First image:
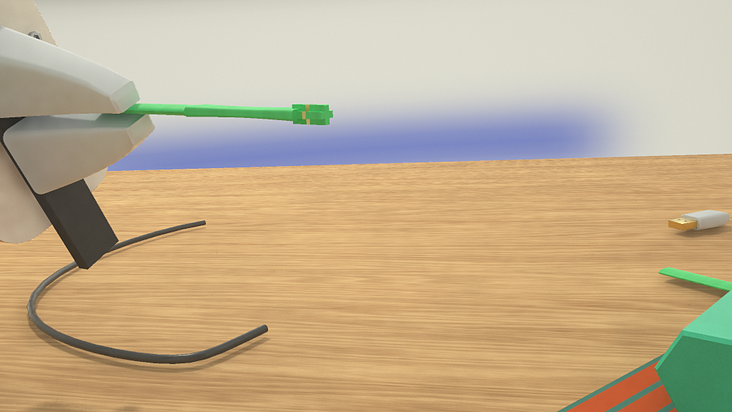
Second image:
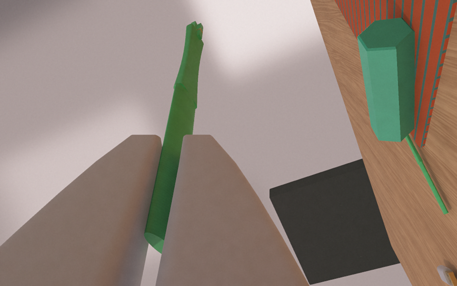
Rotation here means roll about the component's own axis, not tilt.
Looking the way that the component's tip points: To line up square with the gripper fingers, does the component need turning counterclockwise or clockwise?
Clockwise
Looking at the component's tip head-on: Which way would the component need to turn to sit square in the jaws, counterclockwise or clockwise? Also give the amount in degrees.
25° counterclockwise
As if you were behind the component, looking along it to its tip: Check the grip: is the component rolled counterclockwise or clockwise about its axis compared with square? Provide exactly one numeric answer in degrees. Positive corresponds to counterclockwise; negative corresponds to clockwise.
+25
